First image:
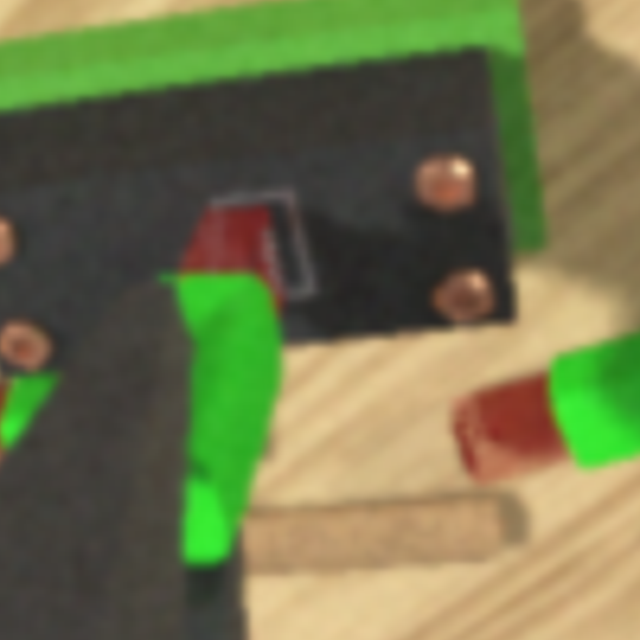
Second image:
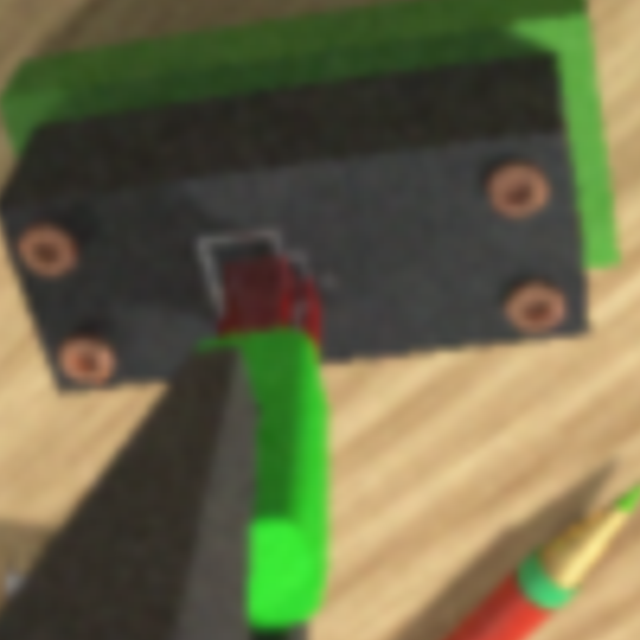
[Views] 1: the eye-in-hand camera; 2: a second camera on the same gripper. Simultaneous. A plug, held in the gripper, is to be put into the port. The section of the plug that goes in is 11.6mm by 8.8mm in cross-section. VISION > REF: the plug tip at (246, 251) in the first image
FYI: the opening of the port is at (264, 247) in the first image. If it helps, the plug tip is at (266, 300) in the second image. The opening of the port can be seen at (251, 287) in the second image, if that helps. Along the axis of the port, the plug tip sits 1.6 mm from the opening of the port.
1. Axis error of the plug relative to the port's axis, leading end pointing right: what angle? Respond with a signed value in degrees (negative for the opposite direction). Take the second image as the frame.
-5
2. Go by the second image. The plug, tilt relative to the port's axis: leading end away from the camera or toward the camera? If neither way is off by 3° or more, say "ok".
ok
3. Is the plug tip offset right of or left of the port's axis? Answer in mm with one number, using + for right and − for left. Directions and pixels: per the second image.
1.9
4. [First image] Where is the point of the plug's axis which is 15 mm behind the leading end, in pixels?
(218, 330)
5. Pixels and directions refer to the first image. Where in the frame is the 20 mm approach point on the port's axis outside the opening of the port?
(245, 360)
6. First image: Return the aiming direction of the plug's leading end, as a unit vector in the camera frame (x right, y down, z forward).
[0.10, -0.54, 0.83]
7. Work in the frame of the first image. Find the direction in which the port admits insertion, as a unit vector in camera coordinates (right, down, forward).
[0.02, -0.57, 0.82]
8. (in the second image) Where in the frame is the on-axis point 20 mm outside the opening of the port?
(225, 398)
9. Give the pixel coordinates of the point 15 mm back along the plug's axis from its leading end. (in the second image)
(260, 386)
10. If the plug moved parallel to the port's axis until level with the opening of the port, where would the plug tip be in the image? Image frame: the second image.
(268, 292)
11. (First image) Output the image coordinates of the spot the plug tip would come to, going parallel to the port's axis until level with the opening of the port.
(247, 243)
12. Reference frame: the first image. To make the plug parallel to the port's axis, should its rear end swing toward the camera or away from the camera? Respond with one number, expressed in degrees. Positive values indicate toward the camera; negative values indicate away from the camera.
-1
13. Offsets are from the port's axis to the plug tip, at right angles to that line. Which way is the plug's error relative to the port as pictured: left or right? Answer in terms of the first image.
Left
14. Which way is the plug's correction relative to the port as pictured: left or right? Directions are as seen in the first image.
Right
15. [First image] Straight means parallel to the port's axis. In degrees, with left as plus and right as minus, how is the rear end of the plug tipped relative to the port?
+5°
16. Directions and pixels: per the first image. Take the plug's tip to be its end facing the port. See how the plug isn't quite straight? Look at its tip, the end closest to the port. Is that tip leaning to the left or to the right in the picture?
Right
